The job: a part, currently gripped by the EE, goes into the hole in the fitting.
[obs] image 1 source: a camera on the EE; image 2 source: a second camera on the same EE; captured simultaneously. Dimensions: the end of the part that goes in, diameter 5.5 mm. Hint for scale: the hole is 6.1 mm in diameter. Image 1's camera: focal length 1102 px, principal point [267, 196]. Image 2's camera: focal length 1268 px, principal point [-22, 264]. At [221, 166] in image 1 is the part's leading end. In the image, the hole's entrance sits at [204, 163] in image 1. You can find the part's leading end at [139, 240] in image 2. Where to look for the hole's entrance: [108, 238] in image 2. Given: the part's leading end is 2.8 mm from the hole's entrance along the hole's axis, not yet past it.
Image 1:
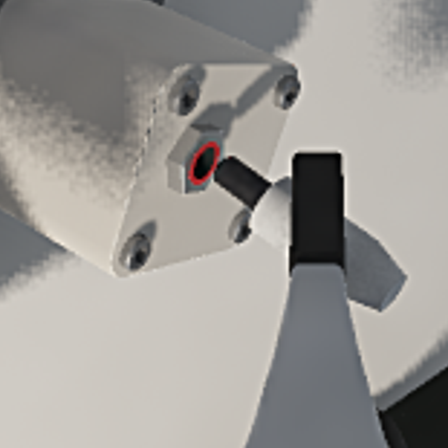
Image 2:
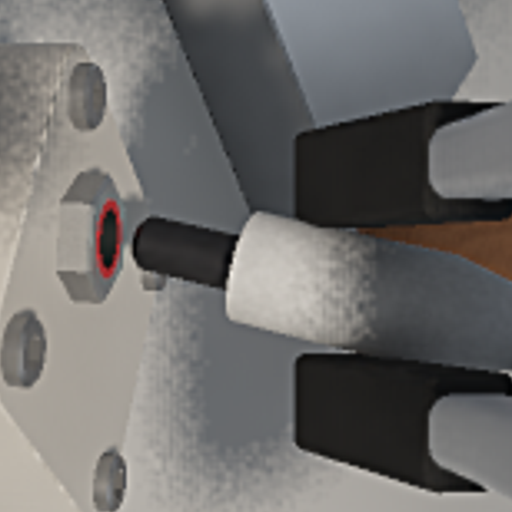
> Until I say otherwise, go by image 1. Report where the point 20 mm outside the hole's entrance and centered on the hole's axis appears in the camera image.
[301, 212]

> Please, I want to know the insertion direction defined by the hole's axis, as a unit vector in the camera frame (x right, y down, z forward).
[-0.81, -0.41, 0.42]

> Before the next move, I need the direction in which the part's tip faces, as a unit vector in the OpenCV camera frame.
[-0.76, -0.56, 0.33]

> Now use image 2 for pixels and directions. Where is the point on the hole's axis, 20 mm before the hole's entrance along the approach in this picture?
[314, 250]

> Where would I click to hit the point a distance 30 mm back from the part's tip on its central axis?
[451, 315]

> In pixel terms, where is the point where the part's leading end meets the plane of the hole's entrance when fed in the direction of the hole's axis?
[111, 239]

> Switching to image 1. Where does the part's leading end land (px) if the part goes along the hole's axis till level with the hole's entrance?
[208, 160]

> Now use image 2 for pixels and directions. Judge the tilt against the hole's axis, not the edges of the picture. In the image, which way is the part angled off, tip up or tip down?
Tip up

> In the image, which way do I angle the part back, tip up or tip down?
Tip down

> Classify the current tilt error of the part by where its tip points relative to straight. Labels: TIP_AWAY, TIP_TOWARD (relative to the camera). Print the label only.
TIP_AWAY

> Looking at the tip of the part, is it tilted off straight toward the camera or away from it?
Away

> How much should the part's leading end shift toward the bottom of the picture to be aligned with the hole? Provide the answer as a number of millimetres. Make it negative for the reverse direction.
0.0

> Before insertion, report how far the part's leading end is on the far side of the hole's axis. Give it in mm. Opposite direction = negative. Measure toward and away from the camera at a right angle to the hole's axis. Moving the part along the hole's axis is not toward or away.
1.0

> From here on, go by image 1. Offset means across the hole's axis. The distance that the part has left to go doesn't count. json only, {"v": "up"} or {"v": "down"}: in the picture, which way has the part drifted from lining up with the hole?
{"v": "up"}

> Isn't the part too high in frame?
Yes
